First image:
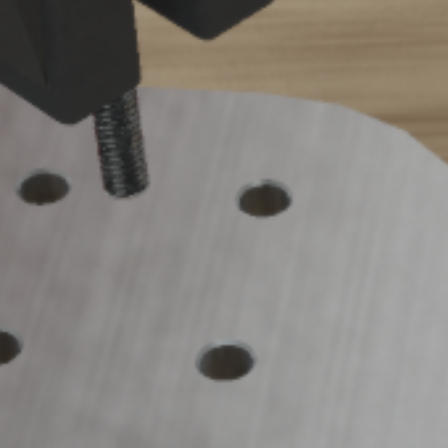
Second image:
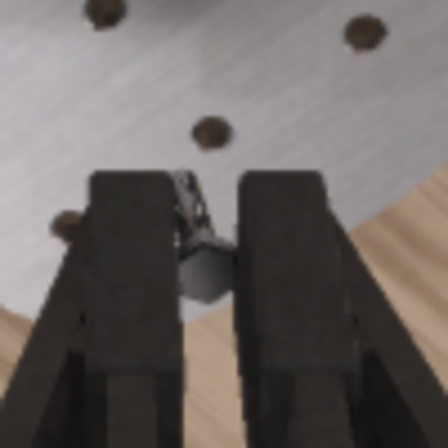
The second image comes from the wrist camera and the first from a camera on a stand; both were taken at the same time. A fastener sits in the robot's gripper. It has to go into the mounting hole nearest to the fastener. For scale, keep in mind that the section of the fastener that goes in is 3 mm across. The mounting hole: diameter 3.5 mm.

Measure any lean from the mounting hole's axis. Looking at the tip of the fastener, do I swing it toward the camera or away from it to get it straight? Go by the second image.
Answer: Toward
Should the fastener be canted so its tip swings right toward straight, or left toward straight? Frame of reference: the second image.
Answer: Right
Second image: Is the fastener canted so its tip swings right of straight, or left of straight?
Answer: Left
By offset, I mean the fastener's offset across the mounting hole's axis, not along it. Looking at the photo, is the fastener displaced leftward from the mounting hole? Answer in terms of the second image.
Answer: Yes
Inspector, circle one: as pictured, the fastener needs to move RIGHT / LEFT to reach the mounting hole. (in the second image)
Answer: Right
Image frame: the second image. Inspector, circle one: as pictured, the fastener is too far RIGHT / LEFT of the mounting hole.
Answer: Left
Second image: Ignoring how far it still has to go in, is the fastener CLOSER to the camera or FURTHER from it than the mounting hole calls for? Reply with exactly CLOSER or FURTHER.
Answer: CLOSER
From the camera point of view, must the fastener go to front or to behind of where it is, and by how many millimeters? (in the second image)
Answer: To behind, 4 mm
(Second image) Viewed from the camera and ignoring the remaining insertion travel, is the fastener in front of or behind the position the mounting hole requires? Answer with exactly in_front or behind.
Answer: in_front
